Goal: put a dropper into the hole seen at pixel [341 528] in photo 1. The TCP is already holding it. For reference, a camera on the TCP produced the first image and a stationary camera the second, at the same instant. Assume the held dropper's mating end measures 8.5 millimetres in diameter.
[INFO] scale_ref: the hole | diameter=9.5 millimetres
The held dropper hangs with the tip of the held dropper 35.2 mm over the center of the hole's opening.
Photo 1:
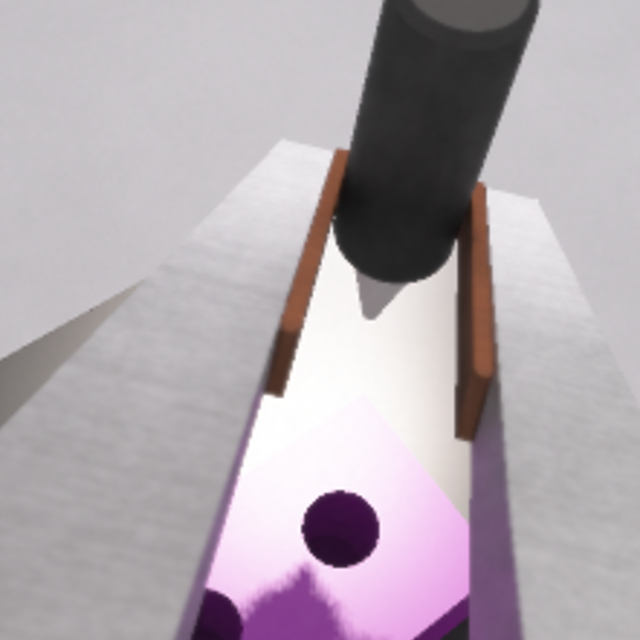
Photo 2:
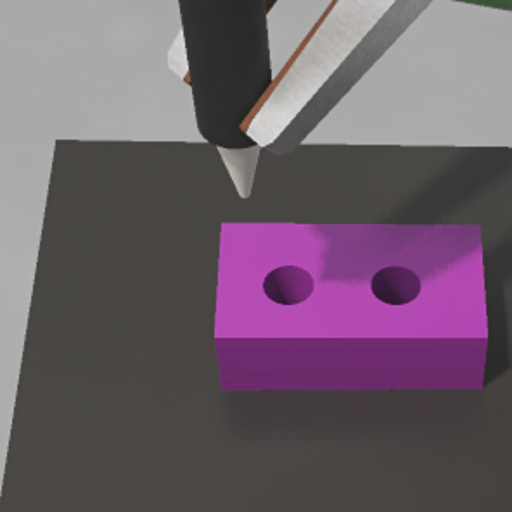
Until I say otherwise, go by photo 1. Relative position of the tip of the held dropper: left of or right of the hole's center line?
left

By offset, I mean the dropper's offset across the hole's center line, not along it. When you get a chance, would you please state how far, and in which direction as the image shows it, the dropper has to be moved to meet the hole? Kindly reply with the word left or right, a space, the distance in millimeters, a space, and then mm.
right 4 mm

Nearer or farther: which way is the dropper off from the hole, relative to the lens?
Farther

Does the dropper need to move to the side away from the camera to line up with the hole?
No
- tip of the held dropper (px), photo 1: [369, 313]
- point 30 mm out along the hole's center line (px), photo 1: [375, 425]
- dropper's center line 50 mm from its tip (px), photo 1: [460, 4]
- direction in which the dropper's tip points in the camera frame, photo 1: [-0.18, 0.62, 0.76]
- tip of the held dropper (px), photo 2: [244, 194]
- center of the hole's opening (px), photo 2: [288, 285]
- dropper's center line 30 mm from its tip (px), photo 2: [228, 56]
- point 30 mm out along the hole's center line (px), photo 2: [280, 175]
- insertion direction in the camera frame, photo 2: [-0.11, 0.56, 0.82]
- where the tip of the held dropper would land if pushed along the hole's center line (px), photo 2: [258, 323]
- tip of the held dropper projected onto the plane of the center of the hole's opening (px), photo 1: [331, 447]
